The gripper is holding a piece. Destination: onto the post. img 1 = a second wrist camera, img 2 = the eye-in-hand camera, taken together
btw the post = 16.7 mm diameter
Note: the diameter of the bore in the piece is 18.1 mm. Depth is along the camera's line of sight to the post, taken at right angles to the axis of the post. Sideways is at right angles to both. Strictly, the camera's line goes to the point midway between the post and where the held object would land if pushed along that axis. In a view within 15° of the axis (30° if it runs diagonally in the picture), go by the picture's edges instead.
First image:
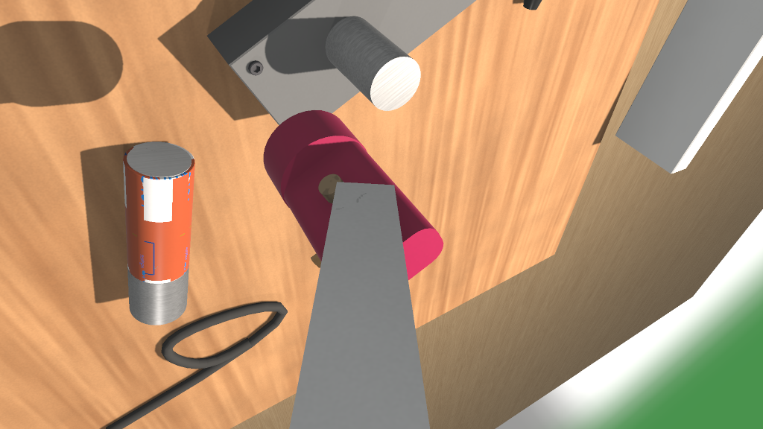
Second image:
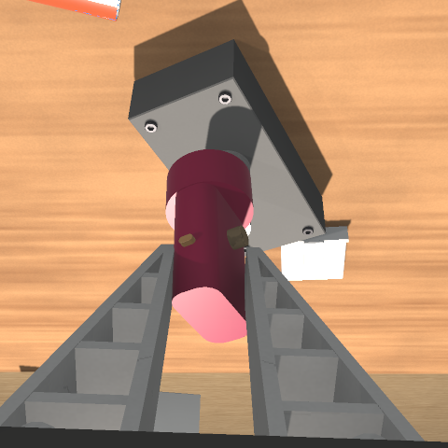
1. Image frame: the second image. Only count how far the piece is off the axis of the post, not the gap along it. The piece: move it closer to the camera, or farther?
Farther
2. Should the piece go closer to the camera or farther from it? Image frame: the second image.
Farther
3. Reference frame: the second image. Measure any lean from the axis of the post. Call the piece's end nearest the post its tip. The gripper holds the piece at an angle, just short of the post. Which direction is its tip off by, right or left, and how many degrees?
Left, 3 degrees
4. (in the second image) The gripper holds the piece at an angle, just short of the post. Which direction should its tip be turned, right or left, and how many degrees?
Right, 3 degrees
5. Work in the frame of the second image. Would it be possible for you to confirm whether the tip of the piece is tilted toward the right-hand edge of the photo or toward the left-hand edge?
It is tilted toward the left-hand edge.
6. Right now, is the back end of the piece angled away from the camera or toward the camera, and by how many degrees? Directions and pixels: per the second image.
Toward the camera, 3 degrees
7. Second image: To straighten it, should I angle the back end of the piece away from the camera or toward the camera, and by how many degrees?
Away from the camera, 3 degrees
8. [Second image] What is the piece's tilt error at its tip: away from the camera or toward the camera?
The tip is off by 3° away from the camera.
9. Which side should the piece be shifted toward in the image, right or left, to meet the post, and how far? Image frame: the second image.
Right, 5 mm
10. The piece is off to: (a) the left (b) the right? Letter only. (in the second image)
a
